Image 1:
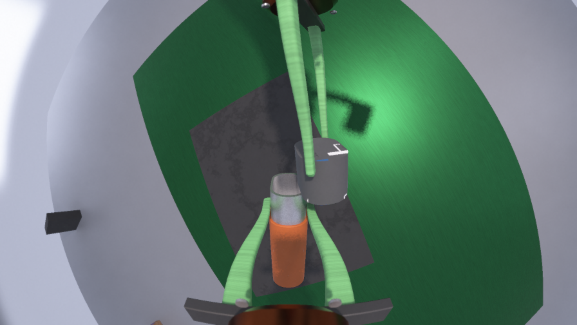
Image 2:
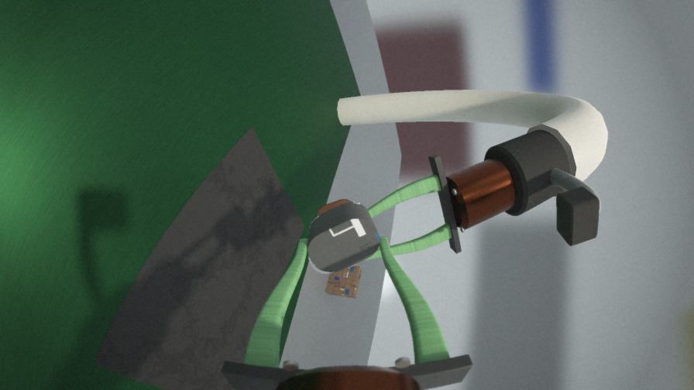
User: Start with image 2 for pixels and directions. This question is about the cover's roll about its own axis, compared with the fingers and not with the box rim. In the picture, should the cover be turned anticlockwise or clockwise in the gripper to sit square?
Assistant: clockwise

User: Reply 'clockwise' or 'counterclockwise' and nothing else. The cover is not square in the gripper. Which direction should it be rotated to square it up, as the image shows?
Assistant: clockwise

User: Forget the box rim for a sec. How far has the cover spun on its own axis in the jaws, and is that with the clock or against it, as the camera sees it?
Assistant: 25 degrees against the clock

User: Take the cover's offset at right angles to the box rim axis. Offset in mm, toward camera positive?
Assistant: 26.6 mm

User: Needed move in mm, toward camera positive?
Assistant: -26.6 mm

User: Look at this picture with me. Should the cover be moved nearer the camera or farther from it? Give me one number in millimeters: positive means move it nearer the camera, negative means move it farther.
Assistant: -26.6 mm

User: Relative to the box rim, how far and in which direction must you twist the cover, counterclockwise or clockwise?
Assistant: Twist it 6° clockwise.

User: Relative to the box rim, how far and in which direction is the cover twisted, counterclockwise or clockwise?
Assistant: It's twisted 6° counterclockwise.

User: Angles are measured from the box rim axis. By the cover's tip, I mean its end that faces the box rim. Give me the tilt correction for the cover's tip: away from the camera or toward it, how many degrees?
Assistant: Away from the camera, 4°

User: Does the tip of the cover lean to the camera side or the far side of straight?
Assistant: It leans to the camera side, by 4°.

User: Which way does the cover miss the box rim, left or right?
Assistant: right

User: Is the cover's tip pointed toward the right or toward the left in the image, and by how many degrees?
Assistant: Toward the left, 4°
